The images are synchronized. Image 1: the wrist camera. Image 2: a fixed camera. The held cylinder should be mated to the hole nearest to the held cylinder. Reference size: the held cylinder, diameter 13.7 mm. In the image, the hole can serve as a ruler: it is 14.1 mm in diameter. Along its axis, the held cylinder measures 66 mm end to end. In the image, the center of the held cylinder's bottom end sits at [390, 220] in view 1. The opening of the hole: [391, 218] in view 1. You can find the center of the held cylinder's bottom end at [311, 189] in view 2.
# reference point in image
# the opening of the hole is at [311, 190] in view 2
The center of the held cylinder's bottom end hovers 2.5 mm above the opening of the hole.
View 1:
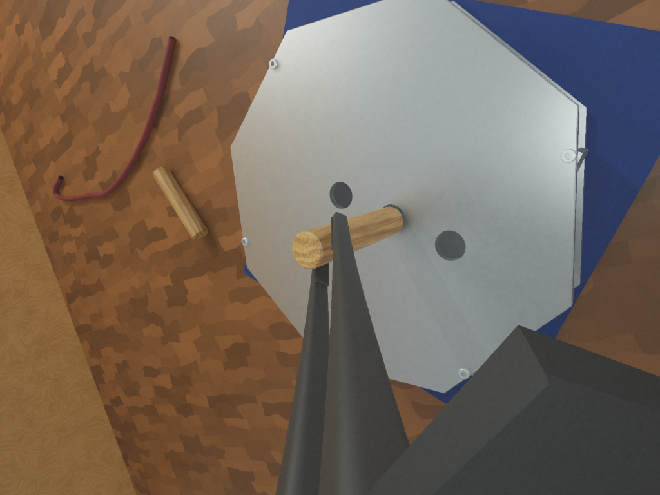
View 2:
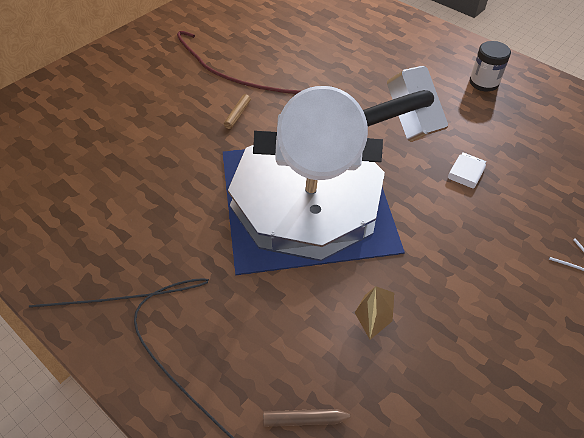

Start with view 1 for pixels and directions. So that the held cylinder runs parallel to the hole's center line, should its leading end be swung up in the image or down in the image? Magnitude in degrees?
Up, 1 deg
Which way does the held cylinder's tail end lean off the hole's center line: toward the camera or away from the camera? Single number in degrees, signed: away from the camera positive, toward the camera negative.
-2
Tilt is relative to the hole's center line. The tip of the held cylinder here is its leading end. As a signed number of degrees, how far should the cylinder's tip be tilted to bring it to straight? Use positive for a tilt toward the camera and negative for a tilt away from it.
+2°
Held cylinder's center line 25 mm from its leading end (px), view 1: [364, 230]
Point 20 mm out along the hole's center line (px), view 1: [370, 227]
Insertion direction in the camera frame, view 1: [0.57, -0.23, 0.79]
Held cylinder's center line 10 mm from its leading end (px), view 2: [311, 183]
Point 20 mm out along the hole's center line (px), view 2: [311, 178]
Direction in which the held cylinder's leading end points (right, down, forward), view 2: [-0.04, 0.62, 0.79]
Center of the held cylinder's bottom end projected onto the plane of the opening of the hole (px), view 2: [310, 190]
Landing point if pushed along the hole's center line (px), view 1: [392, 219]
